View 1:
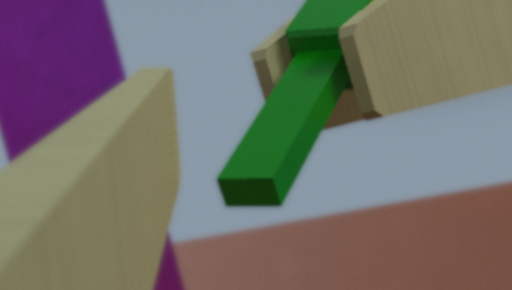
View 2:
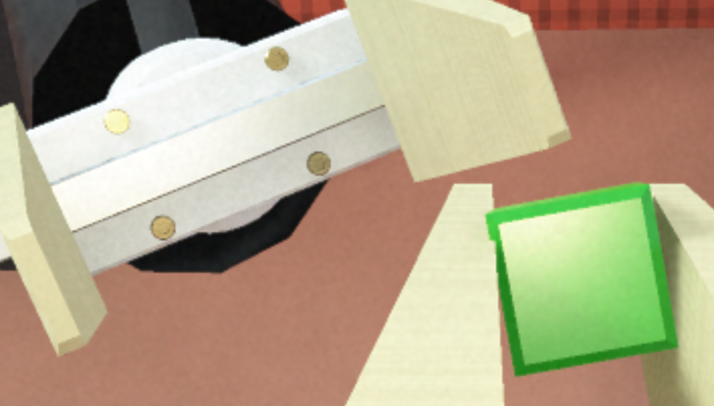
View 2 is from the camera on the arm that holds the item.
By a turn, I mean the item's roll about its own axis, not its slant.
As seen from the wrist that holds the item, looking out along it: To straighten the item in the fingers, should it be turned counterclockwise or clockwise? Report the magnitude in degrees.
11 degrees clockwise
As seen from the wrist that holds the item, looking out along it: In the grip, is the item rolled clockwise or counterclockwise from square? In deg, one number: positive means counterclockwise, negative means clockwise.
11
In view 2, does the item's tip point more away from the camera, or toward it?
Away
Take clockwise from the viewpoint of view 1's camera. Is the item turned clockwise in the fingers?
Yes
